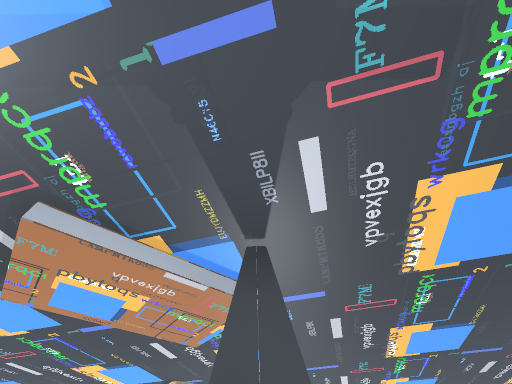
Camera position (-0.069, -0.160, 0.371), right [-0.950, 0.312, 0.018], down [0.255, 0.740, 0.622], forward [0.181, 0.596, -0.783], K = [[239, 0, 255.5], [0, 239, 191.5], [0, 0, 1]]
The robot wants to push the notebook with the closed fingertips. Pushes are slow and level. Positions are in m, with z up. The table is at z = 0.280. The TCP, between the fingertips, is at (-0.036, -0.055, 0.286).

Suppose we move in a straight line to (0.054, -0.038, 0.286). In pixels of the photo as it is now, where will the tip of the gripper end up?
(137, 293)

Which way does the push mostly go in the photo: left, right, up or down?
left

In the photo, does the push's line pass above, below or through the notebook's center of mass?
Through it

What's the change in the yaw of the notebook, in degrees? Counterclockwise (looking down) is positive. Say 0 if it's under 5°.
0

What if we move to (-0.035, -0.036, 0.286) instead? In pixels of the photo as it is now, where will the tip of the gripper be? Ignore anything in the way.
(264, 268)

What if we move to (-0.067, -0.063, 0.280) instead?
(306, 221)
